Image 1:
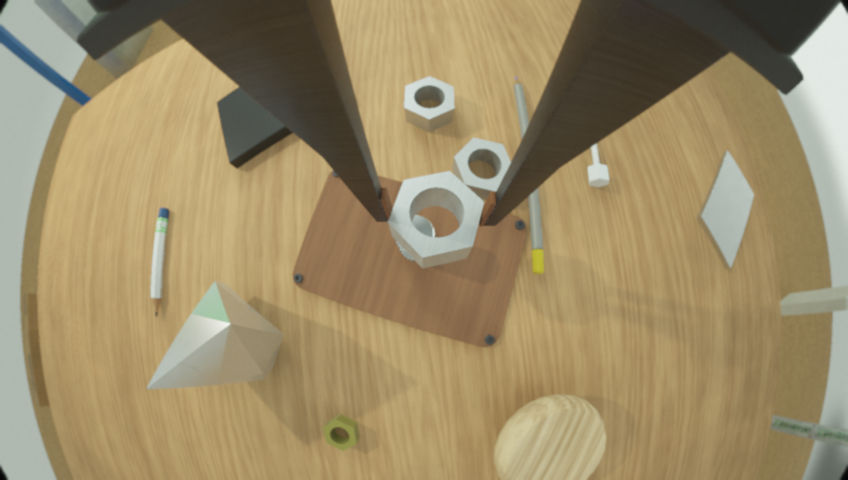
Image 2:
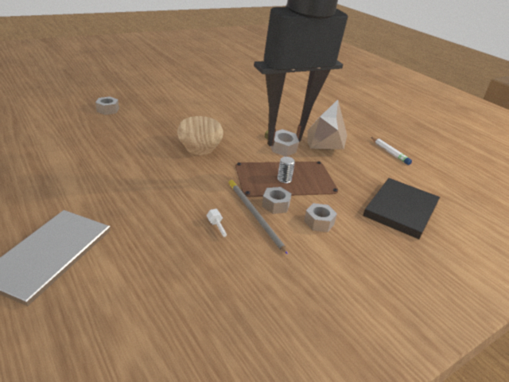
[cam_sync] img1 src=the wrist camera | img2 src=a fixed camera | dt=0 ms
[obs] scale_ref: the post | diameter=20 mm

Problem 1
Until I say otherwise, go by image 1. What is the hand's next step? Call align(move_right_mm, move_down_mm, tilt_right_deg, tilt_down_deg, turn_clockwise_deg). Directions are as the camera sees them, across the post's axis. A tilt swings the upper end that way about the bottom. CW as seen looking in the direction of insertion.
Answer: align(-9.5, -1.7, 0, 8, 0)

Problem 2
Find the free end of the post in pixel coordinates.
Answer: (414, 233)

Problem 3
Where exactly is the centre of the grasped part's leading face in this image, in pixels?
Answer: (435, 228)

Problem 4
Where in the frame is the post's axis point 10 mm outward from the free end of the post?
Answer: (413, 228)

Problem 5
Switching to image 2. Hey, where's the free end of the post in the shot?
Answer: (287, 160)

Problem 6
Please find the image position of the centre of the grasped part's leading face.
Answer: (282, 148)

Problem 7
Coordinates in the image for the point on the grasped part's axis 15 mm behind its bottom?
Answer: (285, 138)

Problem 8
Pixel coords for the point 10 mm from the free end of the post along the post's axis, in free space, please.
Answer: (288, 153)

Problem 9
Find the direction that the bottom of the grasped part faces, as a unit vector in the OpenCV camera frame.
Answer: [-0.15, 0.74, 0.65]

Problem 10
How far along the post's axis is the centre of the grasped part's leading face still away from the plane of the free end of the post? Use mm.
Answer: 19.0 mm

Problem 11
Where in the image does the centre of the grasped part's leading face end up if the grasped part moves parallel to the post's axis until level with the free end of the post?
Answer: (280, 160)

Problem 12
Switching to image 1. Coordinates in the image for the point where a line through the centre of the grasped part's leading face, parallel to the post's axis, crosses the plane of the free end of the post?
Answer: (434, 237)

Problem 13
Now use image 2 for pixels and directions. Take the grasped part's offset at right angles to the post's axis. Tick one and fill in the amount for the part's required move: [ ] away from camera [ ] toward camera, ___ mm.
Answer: Away from camera, 4.1 mm

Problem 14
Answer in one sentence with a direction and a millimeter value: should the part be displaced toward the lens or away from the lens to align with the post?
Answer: It should be displaced 4.1 mm away from the lens.
